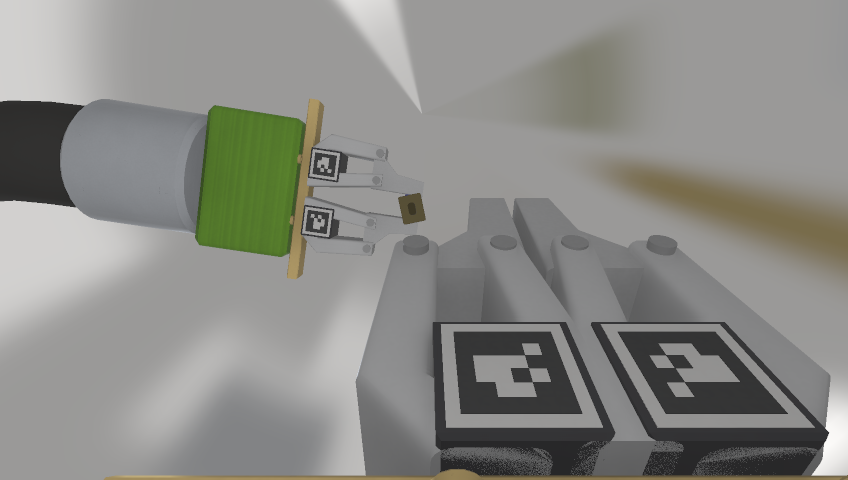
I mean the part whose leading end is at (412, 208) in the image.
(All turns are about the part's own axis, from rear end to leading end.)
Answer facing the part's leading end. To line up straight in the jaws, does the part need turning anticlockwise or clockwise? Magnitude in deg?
Clockwise, 20°
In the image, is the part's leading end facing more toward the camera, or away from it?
Toward
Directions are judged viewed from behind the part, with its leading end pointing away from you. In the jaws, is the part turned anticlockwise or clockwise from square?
Clockwise
